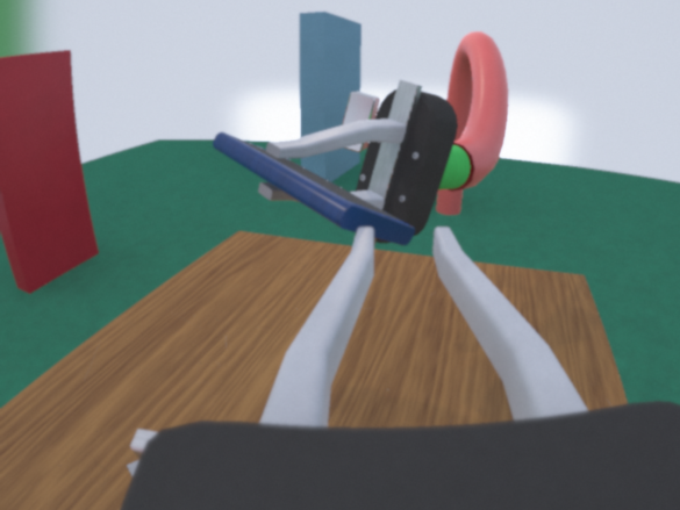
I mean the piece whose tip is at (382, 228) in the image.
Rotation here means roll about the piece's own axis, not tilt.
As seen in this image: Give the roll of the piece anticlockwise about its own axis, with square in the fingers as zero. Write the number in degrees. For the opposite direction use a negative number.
-19

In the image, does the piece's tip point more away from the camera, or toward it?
toward

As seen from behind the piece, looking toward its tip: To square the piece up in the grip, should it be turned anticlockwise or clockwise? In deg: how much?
19° clockwise

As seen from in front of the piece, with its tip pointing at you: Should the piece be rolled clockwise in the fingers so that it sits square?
no
